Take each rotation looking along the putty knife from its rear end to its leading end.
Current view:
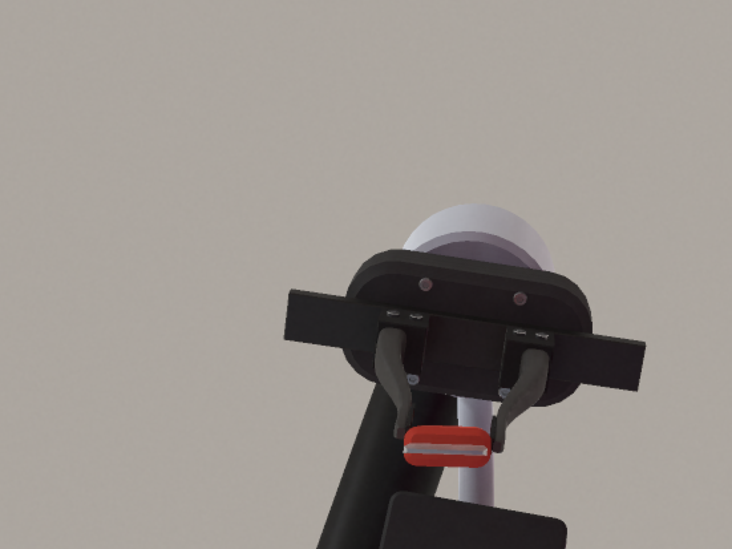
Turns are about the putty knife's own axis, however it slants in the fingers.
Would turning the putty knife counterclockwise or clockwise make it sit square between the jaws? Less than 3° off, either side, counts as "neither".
Counterclockwise
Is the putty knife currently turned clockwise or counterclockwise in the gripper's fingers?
Clockwise
